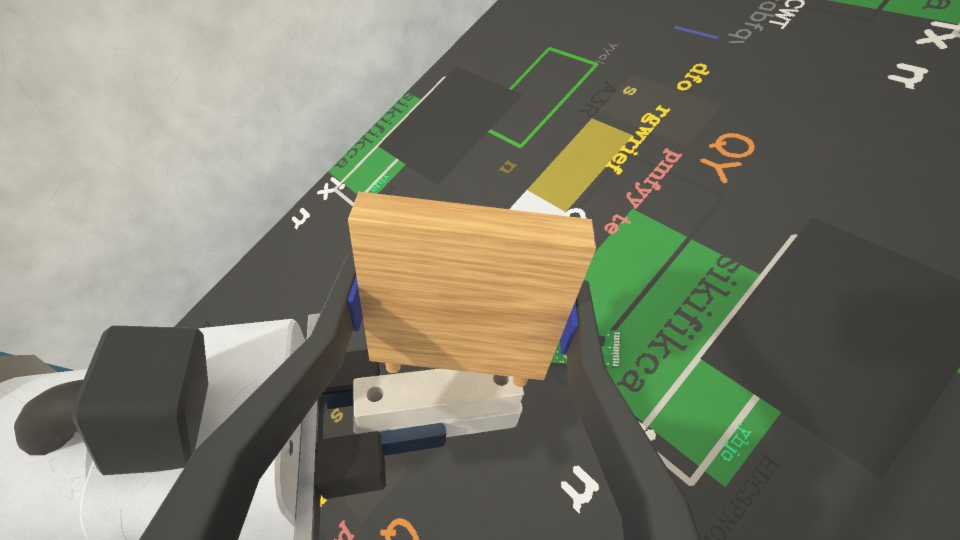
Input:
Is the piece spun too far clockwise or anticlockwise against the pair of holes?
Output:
clockwise
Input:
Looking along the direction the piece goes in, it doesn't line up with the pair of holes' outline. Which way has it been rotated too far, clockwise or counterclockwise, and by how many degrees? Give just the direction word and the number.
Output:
clockwise 15
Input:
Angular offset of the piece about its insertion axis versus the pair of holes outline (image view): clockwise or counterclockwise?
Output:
clockwise
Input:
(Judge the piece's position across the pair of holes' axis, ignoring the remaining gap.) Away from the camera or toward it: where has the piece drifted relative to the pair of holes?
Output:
Away from it
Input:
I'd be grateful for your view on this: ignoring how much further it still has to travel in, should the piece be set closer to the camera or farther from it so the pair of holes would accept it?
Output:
closer
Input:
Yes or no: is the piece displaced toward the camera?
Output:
No
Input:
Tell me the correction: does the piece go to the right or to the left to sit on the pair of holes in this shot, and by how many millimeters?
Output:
To the left, 5.8 millimeters
